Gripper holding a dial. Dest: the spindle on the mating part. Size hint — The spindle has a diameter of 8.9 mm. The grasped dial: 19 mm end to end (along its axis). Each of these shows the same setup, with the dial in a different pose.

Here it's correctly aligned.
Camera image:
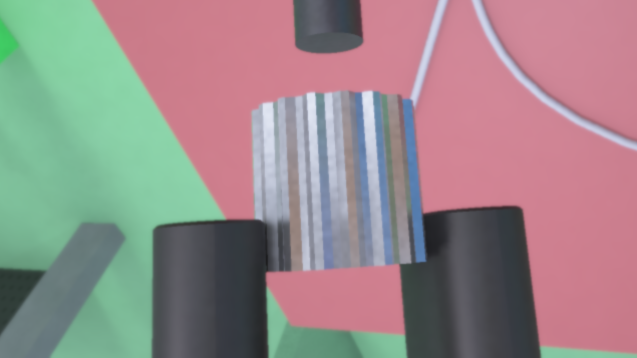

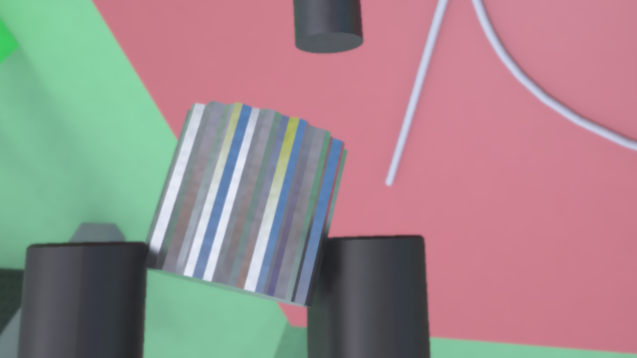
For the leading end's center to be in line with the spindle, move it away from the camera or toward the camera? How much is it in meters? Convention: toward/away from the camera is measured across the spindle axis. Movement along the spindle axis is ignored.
Toward, 0.001 m
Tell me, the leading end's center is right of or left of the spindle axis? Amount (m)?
Left, 0.008 m
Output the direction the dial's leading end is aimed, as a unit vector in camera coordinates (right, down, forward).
[0.21, -0.91, 0.35]

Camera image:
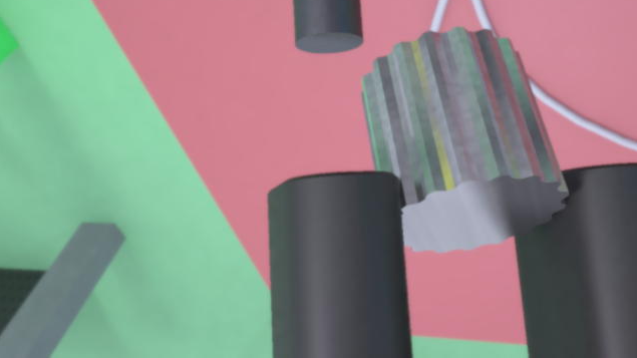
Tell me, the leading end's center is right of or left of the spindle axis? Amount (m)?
Right, 0.014 m
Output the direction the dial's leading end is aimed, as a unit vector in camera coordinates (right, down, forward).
[-0.14, -0.82, 0.56]

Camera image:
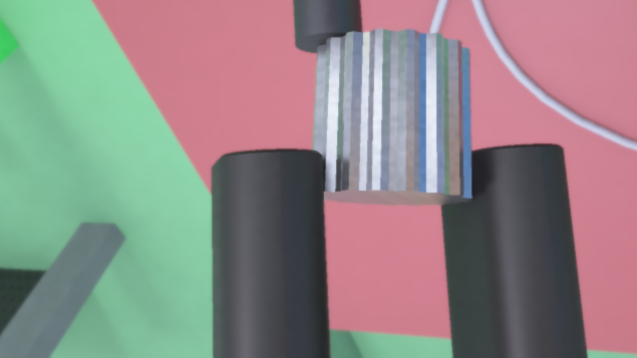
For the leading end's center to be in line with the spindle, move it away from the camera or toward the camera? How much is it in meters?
Toward, 0.003 m
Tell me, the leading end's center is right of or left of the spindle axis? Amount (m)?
Right, 0.008 m
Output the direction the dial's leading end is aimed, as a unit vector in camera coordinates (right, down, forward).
[0.03, -0.97, 0.25]

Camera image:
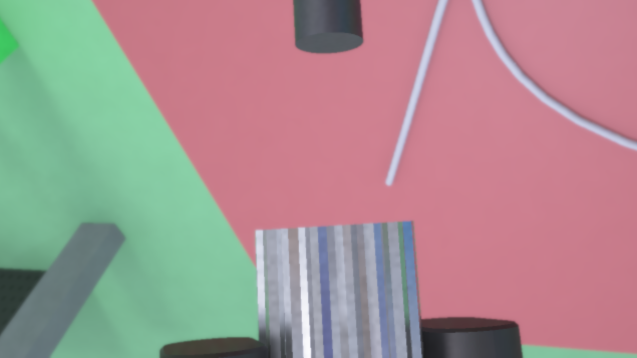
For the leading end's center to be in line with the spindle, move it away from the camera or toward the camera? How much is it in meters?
Toward, 0.006 m
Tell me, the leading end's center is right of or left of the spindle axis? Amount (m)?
Left, 0.001 m
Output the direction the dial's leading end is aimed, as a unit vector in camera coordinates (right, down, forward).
[-0.06, -0.98, 0.20]

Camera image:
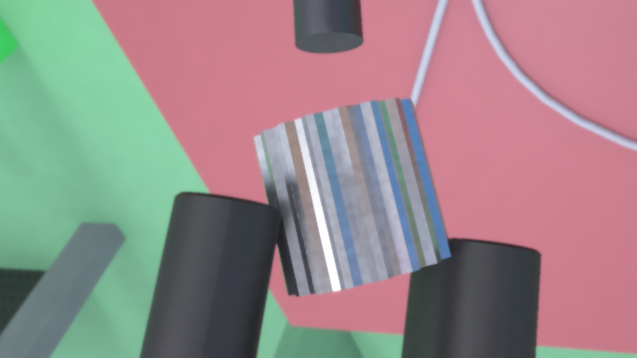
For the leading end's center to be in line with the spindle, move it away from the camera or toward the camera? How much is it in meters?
0.000 m
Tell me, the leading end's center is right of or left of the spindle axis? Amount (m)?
0.000 m
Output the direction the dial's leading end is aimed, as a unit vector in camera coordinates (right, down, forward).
[-0.24, -0.96, 0.17]

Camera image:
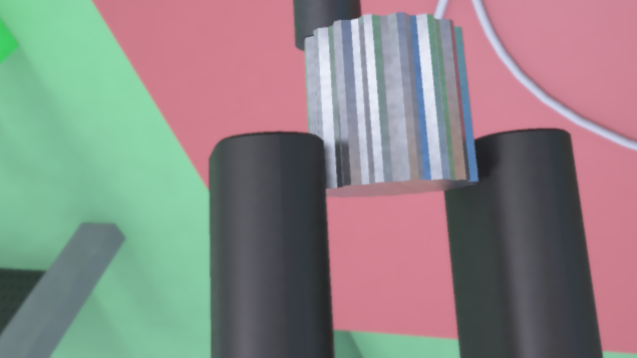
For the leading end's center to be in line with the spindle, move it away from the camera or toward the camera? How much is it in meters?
0.000 m
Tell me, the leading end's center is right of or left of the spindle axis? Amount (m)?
Right, 0.007 m
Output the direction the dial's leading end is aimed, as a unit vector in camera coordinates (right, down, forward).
[-0.06, -0.97, 0.24]

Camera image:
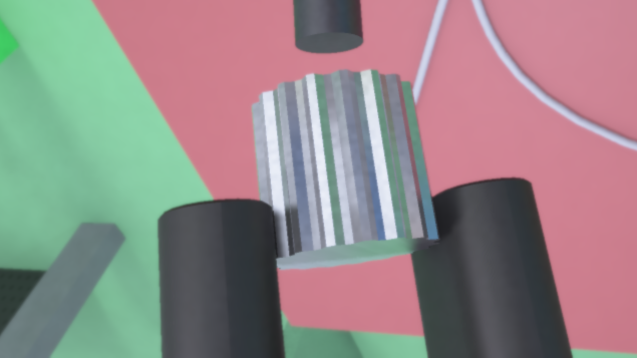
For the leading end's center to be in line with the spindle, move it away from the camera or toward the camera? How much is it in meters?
0.000 m
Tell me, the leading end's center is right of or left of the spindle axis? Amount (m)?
0.000 m
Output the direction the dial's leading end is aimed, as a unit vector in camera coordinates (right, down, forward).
[-0.14, -0.93, 0.36]
